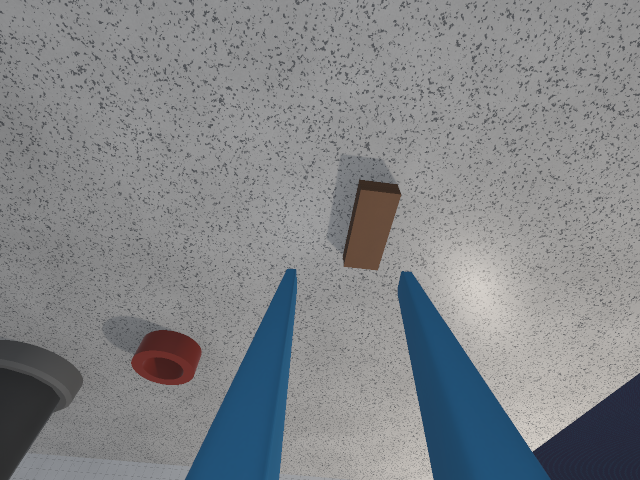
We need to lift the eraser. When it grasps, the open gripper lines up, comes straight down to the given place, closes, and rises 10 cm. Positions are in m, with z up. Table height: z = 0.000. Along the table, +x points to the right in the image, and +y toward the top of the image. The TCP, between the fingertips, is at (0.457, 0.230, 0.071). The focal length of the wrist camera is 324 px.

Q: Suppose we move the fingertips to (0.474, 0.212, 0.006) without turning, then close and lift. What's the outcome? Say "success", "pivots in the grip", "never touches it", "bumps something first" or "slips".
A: success
